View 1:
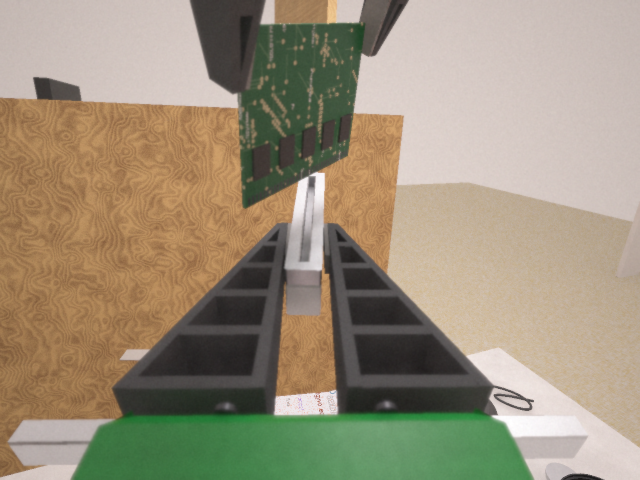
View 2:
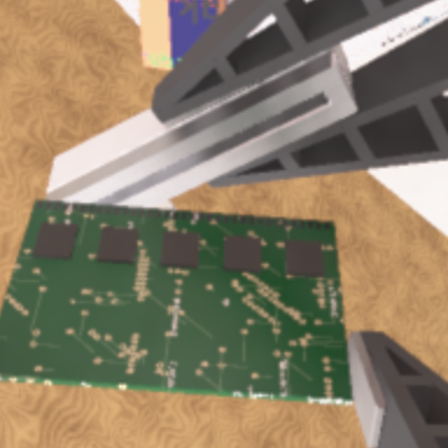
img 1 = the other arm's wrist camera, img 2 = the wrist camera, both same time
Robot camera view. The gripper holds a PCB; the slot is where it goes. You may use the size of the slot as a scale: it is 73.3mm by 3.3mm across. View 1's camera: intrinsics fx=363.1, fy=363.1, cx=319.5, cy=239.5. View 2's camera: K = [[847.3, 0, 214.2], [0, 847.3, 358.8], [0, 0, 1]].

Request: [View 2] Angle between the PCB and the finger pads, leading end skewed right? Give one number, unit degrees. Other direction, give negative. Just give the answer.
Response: 2.8
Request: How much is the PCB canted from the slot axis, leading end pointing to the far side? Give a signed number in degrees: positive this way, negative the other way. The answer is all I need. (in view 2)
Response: 3.0
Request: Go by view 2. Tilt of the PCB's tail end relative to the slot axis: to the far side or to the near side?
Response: near side
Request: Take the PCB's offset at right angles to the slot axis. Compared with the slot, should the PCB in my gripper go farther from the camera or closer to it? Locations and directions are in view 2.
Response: It should go closer to the camera.
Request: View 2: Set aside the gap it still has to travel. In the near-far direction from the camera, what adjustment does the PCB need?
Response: Move it nearer the camera.
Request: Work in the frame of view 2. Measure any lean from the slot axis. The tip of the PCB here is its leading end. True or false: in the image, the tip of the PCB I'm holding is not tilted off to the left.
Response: True
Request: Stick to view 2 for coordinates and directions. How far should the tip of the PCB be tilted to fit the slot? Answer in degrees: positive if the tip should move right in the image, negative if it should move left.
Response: -1.7°
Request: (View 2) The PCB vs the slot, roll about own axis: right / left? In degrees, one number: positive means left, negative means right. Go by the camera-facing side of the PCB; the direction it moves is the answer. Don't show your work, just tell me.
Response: -33.4
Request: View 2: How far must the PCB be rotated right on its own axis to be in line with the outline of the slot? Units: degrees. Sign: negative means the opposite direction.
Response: -33.4
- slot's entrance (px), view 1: [308, 210]
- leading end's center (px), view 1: [303, 177]
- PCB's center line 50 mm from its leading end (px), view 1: [311, 47]
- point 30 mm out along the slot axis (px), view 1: [309, 145]
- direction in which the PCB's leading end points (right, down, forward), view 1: [-0.08, 0.82, 0.57]
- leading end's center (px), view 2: [185, 212]
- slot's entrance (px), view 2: [191, 163]
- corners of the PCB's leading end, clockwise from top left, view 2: [41, 199], [328, 220], [327, 225], [42, 204]
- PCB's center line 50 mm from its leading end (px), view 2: [170, 362]
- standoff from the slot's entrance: 14.7 mm
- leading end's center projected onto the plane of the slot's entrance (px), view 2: [187, 174]
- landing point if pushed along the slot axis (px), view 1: [303, 207]
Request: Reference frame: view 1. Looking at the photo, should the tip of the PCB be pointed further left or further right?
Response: It should be pointed further right.
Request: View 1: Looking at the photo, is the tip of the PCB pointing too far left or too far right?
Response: It's pointing too far left.
